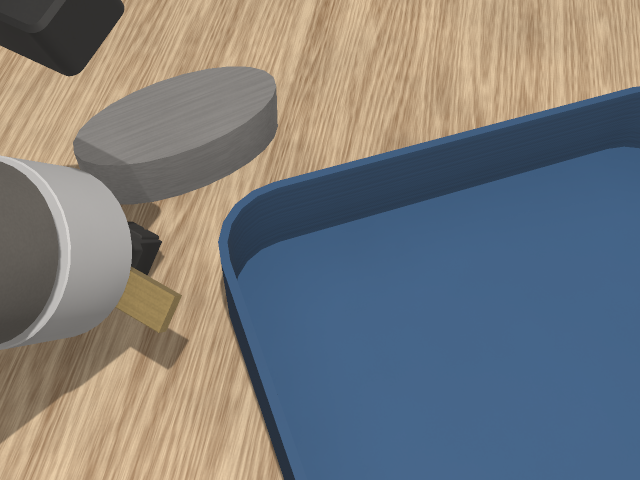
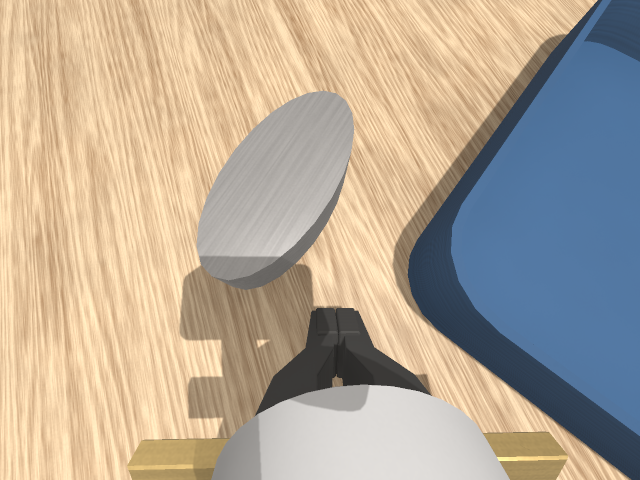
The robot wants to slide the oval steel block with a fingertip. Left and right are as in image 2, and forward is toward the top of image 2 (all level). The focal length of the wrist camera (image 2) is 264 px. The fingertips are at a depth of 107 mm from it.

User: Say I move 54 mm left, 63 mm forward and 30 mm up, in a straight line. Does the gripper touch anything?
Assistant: Yes.

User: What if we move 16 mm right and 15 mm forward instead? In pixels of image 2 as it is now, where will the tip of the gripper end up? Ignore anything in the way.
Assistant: (371, 291)

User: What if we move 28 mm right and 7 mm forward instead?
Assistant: (401, 312)

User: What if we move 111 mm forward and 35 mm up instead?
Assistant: (337, 44)

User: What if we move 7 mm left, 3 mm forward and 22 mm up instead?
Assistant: (317, 319)

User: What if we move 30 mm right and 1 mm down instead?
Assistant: (405, 329)

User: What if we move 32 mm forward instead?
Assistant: (332, 253)
